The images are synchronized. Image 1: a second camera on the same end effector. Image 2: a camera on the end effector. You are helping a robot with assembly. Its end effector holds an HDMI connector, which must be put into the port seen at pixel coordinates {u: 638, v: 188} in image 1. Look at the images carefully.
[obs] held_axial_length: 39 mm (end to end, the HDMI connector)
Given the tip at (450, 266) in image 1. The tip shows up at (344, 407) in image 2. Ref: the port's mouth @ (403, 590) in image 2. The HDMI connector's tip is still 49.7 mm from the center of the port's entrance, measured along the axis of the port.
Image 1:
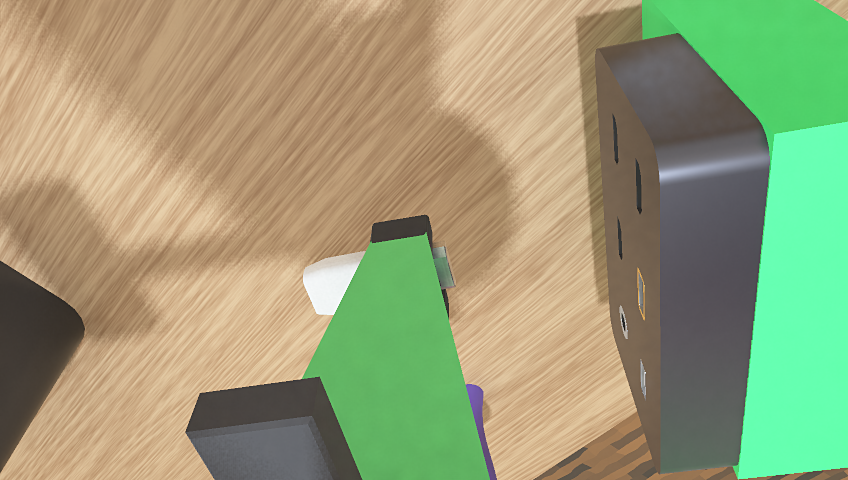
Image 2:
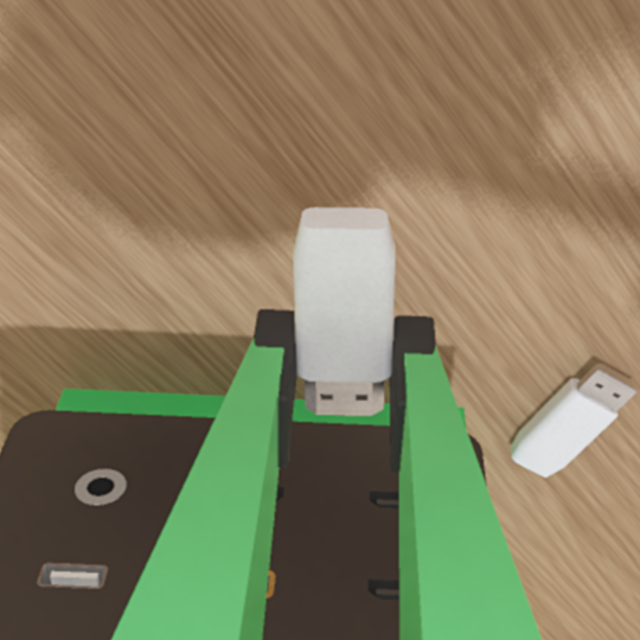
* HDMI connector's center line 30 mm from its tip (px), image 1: (343, 285)
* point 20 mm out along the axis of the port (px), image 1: (557, 202)
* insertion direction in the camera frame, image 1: [0.98, -0.16, -0.12]
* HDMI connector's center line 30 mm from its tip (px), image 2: (344, 266)
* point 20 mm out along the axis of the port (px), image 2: (410, 523)
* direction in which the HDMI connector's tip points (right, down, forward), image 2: [-0.01, 0.82, 0.57]
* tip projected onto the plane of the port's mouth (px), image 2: (335, 590)
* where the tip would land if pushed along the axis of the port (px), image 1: (640, 236)
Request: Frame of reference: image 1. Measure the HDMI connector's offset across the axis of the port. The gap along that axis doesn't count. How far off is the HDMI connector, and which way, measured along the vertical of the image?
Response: 12 mm toward the bottom
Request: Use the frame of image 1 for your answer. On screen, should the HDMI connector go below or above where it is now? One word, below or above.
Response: above
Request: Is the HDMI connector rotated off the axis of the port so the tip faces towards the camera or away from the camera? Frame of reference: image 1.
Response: towards
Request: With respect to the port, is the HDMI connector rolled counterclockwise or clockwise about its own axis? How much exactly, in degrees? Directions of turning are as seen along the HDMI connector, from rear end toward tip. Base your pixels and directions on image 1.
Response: 0°
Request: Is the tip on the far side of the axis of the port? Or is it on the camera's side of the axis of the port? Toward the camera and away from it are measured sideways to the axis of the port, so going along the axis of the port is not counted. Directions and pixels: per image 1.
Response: far side
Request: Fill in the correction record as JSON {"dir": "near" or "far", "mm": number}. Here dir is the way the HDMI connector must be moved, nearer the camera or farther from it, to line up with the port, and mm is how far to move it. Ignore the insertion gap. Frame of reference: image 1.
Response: {"dir": "near", "mm": 7}
